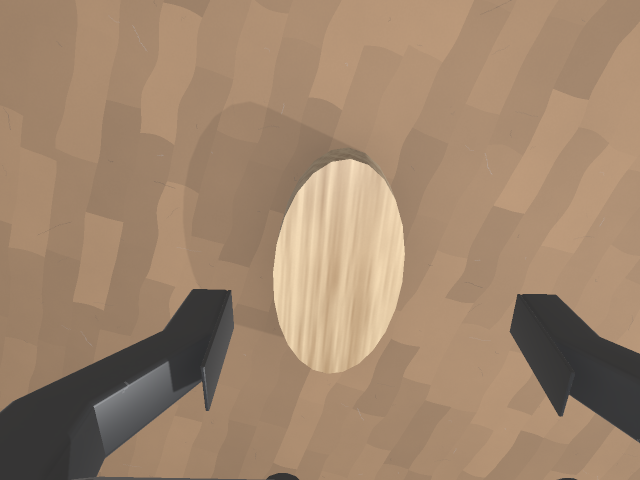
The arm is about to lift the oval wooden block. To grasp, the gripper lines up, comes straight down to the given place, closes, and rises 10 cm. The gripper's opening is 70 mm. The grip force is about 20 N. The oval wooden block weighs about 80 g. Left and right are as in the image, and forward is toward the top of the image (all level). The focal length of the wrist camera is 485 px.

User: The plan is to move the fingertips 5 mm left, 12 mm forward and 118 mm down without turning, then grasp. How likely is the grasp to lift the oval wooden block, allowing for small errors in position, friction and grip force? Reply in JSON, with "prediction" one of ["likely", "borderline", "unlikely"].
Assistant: {"prediction": "unlikely"}
